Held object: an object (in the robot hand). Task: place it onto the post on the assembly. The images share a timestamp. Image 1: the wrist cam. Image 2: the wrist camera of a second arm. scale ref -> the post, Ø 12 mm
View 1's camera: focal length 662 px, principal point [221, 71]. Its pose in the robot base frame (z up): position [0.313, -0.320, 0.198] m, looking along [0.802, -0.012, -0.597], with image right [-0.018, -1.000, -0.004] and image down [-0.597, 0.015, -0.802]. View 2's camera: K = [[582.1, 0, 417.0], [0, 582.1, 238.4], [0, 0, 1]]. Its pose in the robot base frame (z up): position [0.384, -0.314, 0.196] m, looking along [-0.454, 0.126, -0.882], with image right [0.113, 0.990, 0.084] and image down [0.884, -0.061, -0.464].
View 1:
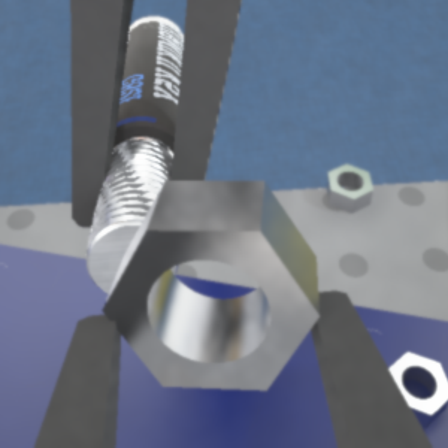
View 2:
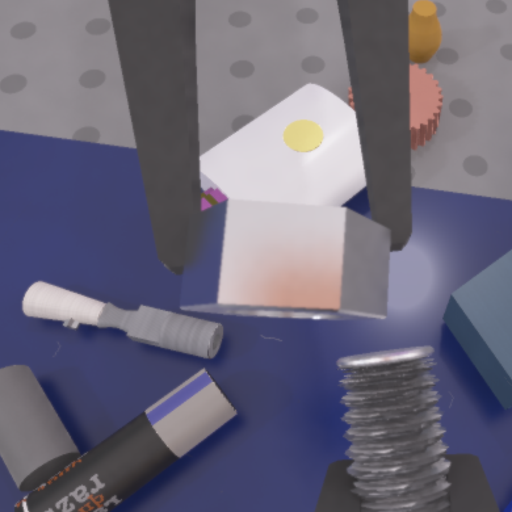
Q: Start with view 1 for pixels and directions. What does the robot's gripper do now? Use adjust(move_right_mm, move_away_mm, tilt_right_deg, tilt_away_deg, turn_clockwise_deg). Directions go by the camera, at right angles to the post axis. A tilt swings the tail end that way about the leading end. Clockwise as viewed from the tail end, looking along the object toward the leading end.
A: adjust(-10.4, 4.9, 10, -1, 0)
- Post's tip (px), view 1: [132, 263]
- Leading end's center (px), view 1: [219, 253]
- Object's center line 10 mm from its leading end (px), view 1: [208, 311]
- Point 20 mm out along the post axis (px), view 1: [120, 385]
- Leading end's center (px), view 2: [285, 314]
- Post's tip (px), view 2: [385, 352]
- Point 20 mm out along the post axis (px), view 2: [364, 188]
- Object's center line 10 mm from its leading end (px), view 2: [292, 225]
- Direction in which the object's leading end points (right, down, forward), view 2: [-0.04, 0.98, -0.18]
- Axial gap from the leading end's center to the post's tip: 5.7 mm
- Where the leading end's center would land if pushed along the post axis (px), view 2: [290, 367]
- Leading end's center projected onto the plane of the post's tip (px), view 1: [216, 227]
